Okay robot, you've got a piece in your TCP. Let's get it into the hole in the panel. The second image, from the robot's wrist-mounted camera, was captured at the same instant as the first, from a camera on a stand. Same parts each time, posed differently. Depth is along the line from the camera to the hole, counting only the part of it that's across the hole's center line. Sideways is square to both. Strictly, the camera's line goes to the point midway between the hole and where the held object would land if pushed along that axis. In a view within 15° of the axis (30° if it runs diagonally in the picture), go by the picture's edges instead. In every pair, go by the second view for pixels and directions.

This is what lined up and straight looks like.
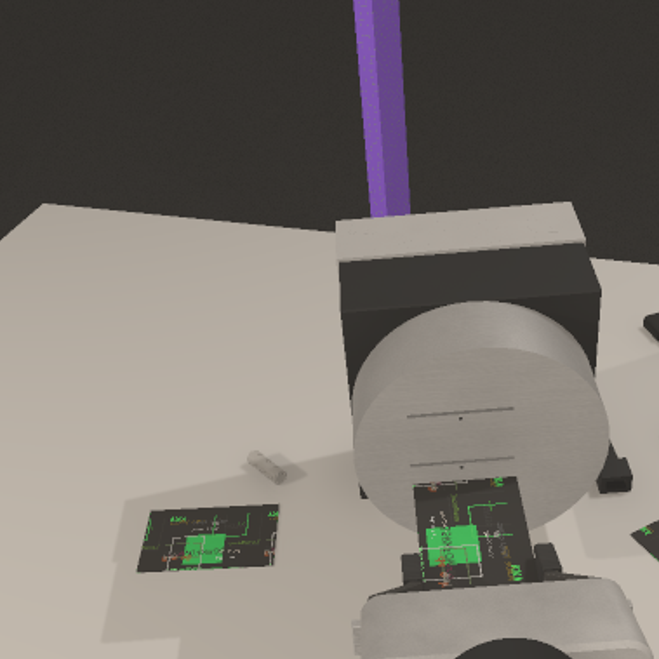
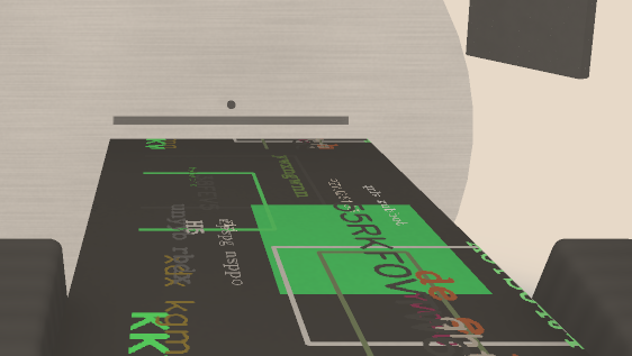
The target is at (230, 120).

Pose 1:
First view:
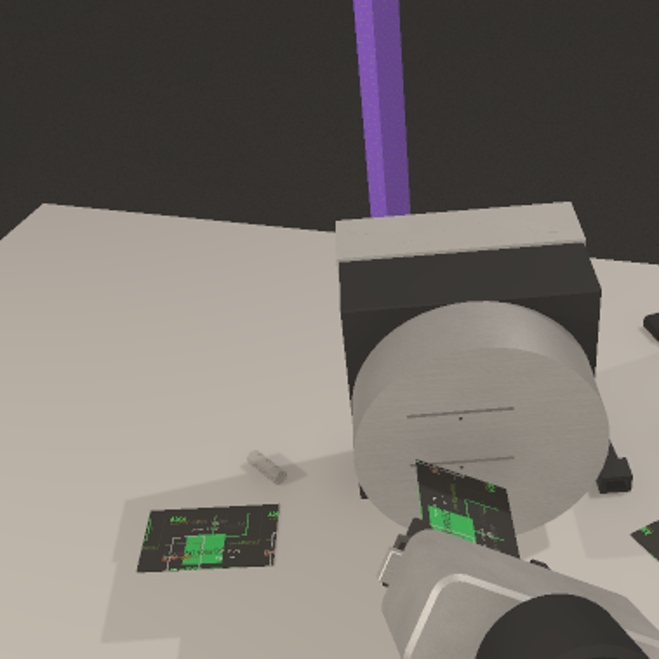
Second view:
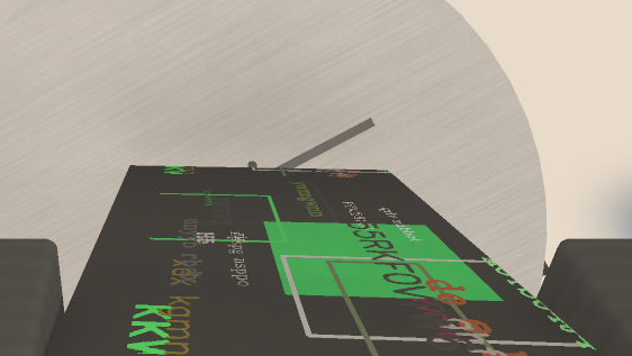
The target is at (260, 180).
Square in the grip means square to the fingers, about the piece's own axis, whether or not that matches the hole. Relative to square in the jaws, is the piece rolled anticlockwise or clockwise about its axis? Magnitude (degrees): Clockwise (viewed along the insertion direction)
0 degrees
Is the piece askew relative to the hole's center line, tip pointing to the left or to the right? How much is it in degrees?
0 degrees
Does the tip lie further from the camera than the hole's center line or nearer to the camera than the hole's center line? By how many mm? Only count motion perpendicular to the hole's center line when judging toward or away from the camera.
nearer, 4.1 mm
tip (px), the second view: (257, 169)

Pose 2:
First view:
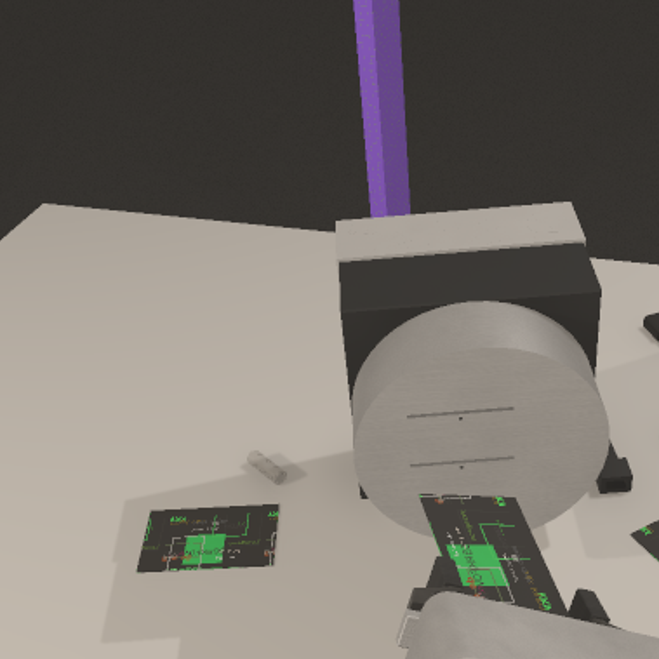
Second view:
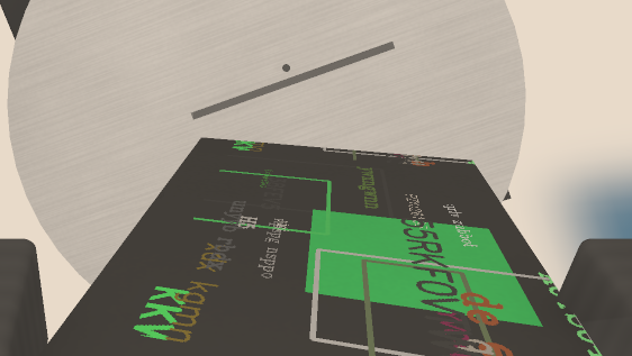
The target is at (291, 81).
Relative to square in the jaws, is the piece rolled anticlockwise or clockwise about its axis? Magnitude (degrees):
0 degrees
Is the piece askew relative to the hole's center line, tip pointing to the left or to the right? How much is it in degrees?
right, 12 degrees
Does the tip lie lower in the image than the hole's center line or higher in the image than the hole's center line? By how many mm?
lower, 6.9 mm
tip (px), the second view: (329, 149)

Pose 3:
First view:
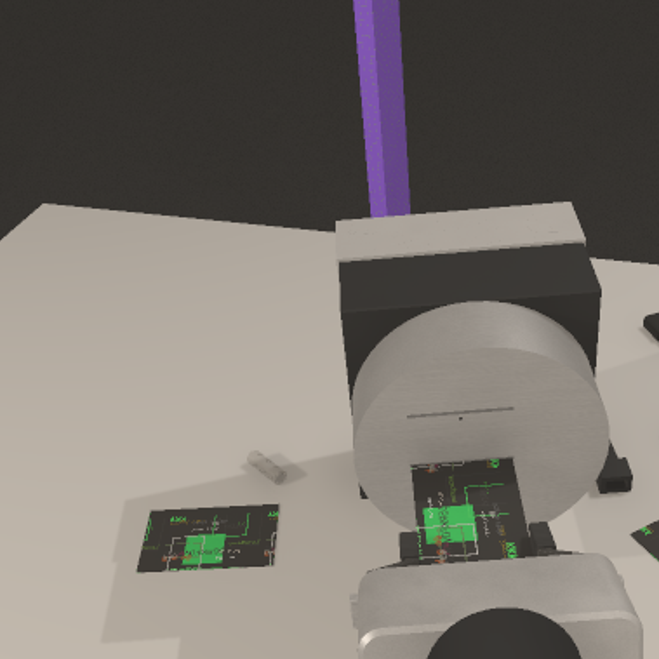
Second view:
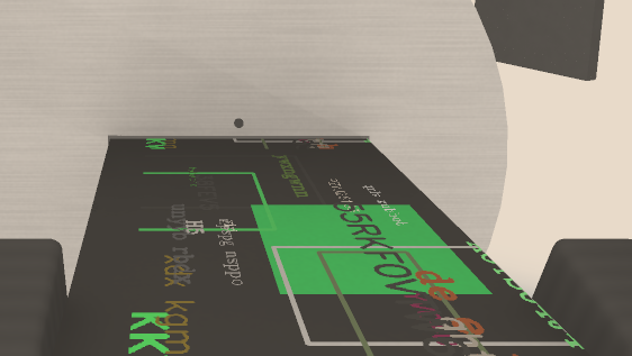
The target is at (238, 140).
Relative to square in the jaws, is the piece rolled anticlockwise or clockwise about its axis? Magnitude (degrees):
0 degrees
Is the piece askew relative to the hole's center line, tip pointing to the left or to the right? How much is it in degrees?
0 degrees
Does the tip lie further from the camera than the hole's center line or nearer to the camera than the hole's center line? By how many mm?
nearer, 0.1 mm
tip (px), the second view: (238, 140)

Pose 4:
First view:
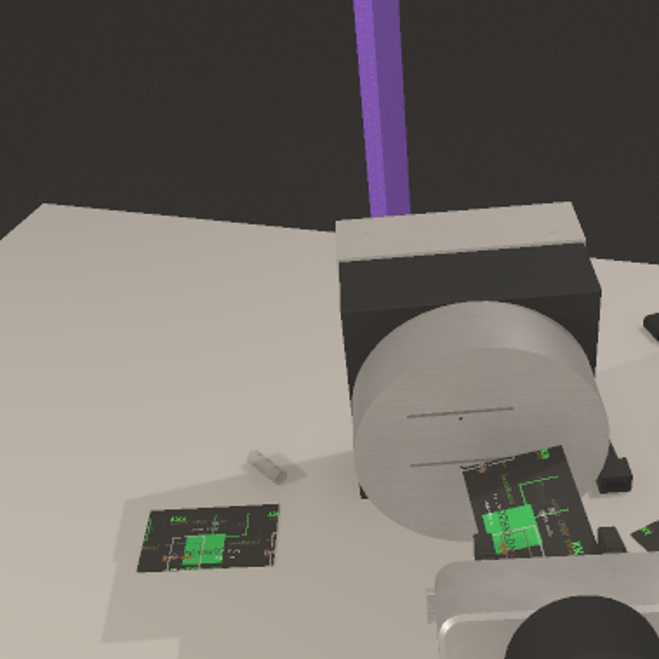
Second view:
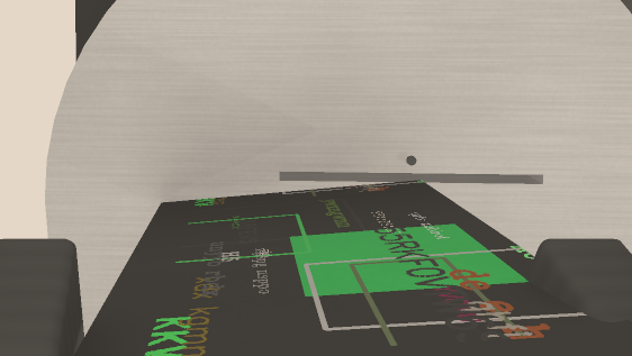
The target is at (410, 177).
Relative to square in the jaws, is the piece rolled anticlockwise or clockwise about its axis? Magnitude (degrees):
anticlockwise, 7 degrees
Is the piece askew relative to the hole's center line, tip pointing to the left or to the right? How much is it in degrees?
right, 5 degrees
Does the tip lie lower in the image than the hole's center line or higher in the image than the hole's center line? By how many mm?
lower, 2.9 mm
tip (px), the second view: (288, 193)

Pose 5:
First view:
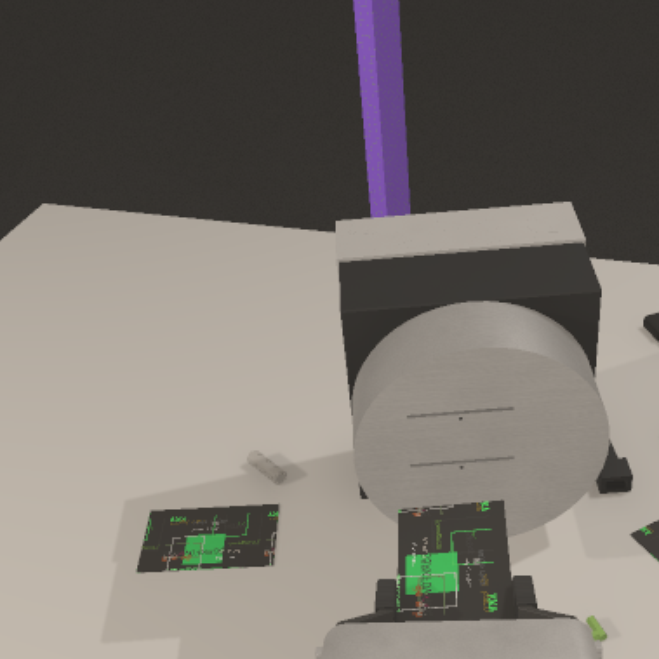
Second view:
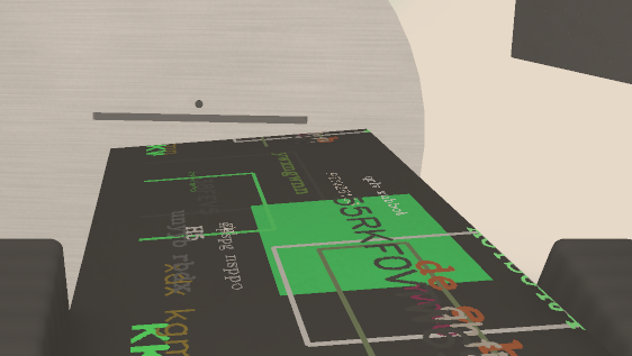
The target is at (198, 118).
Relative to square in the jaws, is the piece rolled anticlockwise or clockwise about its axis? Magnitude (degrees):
anticlockwise, 5 degrees
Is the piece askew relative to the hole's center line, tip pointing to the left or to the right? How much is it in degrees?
left, 4 degrees
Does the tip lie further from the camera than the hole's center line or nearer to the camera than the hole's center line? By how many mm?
nearer, 3.1 mm
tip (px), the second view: (238, 140)
